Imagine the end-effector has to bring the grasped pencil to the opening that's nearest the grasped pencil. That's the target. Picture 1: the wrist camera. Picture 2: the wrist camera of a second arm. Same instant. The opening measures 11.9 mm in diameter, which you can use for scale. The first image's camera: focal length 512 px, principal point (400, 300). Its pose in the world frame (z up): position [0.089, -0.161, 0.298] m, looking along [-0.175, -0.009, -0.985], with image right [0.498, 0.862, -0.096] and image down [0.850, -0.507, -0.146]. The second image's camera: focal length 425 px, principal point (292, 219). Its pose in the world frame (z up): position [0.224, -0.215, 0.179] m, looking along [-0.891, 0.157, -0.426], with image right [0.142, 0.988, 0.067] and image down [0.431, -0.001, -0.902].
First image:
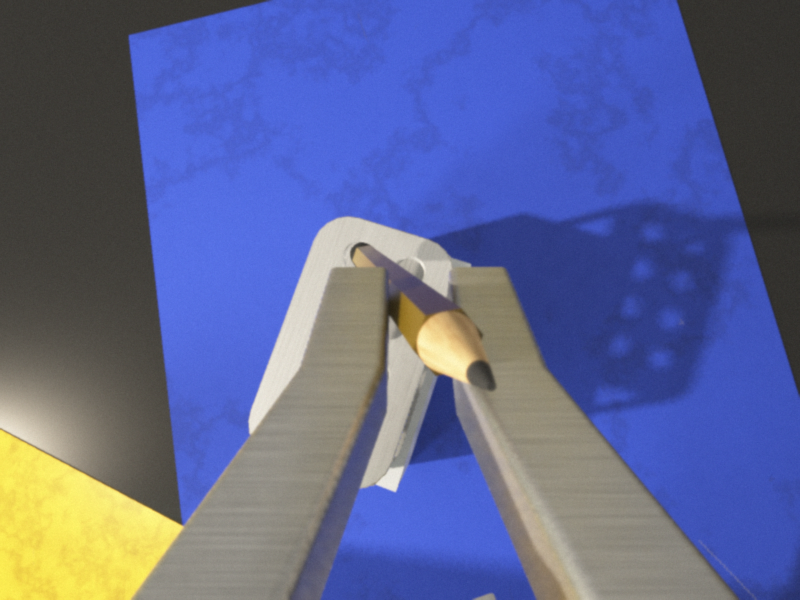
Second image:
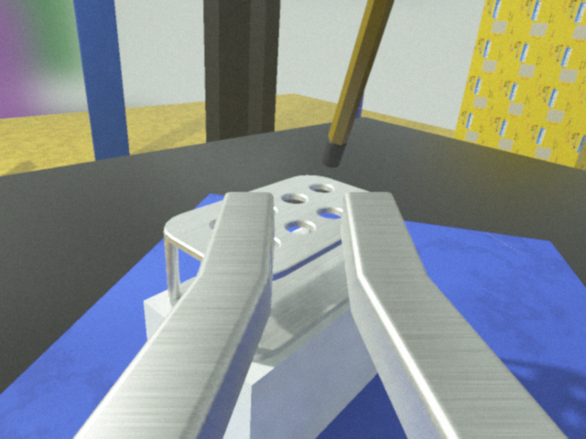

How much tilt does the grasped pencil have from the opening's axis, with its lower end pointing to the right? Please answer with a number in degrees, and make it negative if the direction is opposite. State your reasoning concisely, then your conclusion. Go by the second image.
Lower end at (330, 163)
50 mm back along its center line: (360, 65)
If it were straight, that would be at (342, 50)
The difference has a component of 18.6 px to the right
At about 2.47 px/mm, that's 18.6 / 2.47 = 7.5 mm
Its top leans asin(7.5 / 50) = 9° that way, so its lower end points to the left
Final answer: -9

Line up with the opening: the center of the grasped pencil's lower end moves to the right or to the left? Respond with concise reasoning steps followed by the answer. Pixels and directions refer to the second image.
Lower end at (330, 163), opening at (321, 187)
Gap along the axis ≈ 14.3 mm
Pushed straight in, it lands at (327, 191)
Its miss has a component of 5.9 px to the right
Scale that way ≈ 2.04 px/mm
Offset = 5.9 / 2.04 = 2.9 mm
Final answer: Left

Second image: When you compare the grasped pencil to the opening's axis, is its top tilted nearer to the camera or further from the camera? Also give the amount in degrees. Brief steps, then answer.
If it were straight, the grasped pencil would be seen about 73° from end-on
It's seen about 51° from end-on
Its top leans 73 - 51 = 22° nearer to the camera, so its lower end points further from the camera
Final answer: Nearer, 22 degrees

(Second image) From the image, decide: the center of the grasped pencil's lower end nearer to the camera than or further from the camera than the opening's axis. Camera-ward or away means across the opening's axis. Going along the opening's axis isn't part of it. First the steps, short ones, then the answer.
The second image: lower end at (330, 163), opening at (321, 187)
The first image: lower end at (362, 254), opening at (358, 256)
Let g be the gap along the axis, d the offset away from the second image's camera, and s the offset to the right in the second image
s ≈ 2.9 mm
In the second image it looks 12.1 mm out along the axis: 0.94 g + 0.35 d = 12.1
In the first image it looks 0.0 mm out along the axis: 0.29 g + 0.89 d - 0.35 s = 0.0
Solving: g = 14.2 mm, d = -3.5 mm
Final answer: Nearer

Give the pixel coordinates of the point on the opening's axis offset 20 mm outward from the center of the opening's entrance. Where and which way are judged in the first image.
(348, 243)

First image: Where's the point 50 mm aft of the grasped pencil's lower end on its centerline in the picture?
(377, 270)

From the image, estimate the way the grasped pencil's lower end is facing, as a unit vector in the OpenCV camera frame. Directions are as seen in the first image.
[-0.16, -0.17, 0.97]

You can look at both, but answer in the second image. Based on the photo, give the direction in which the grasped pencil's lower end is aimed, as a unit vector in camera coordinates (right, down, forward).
[-0.17, 0.66, 0.73]

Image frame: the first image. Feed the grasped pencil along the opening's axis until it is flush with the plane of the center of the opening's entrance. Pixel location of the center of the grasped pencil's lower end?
(368, 262)

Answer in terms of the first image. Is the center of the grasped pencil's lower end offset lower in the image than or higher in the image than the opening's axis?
Lower
